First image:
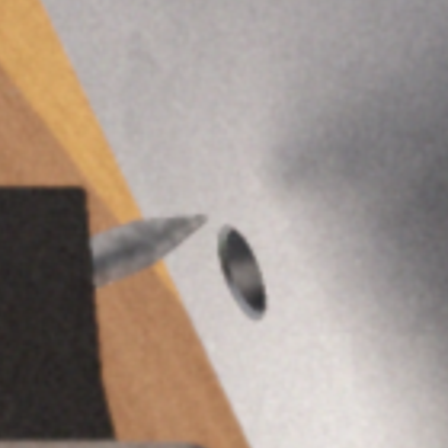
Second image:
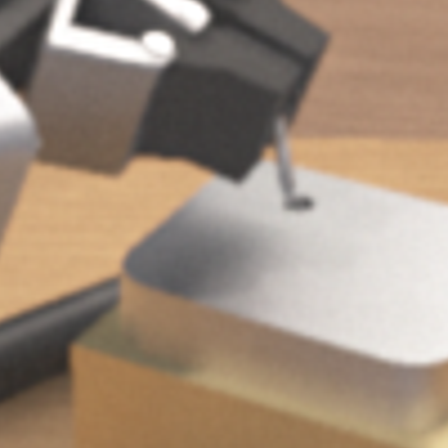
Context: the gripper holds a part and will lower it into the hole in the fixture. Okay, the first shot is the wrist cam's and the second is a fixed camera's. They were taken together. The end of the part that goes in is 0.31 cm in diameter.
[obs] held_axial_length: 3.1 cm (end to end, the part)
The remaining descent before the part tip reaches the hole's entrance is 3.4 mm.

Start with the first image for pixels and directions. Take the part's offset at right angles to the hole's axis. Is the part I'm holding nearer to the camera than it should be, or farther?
It's nearer than it should be.
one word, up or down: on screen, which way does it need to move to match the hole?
down
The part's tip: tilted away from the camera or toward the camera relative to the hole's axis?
Away
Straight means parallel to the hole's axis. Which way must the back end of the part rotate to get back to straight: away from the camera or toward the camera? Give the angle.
Away from the camera, 8°
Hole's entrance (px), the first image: (241, 273)
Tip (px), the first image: (206, 218)
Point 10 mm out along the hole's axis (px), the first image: (105, 320)
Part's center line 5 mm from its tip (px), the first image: (138, 244)
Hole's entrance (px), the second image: (297, 203)
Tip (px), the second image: (290, 206)
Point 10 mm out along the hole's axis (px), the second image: (299, 158)
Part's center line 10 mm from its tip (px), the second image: (284, 162)
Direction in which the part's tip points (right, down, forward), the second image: [0.12, 0.86, 0.50]
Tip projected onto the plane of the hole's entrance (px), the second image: (290, 221)
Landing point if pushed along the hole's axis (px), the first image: (254, 201)
